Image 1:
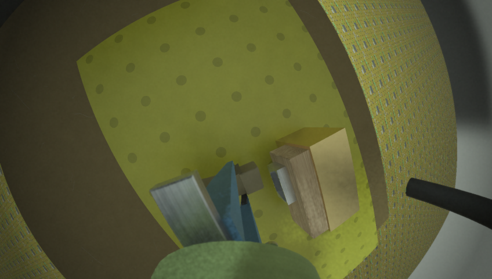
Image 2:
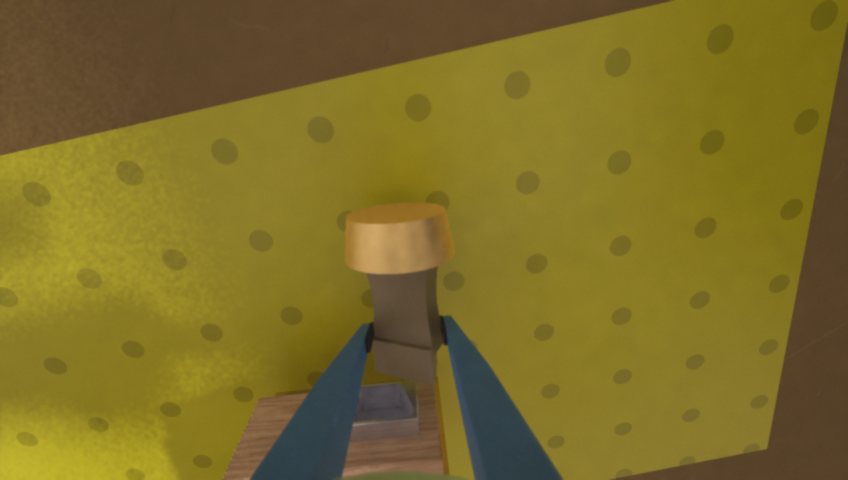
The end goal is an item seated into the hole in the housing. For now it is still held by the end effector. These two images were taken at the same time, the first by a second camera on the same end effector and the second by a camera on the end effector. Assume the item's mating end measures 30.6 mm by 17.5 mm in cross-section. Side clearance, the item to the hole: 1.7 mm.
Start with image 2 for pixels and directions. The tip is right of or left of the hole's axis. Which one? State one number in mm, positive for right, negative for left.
+18.0
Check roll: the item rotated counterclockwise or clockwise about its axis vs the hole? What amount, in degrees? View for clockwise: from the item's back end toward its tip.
27.8° clockwise
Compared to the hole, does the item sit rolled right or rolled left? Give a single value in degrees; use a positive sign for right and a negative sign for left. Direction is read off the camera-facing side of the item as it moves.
-27.8
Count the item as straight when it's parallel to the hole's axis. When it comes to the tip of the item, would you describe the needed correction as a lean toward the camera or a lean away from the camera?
Away
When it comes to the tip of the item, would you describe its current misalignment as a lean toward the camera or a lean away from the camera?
Toward
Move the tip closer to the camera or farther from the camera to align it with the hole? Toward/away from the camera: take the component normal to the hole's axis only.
closer
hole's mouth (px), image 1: (277, 185)
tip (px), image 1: (258, 172)
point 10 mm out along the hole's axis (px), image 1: (268, 189)
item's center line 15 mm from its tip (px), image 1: (243, 178)
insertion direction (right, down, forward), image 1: [0.90, -0.38, 0.21]
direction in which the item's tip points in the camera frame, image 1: [0.92, -0.37, 0.11]
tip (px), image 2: (411, 368)
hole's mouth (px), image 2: (376, 401)
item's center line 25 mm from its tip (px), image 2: (406, 319)
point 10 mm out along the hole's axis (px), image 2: (373, 384)
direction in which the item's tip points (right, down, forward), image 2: [0.08, 0.96, 0.28]
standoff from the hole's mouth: 11.6 mm
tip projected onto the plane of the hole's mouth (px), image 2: (413, 387)
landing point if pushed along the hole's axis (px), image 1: (269, 167)
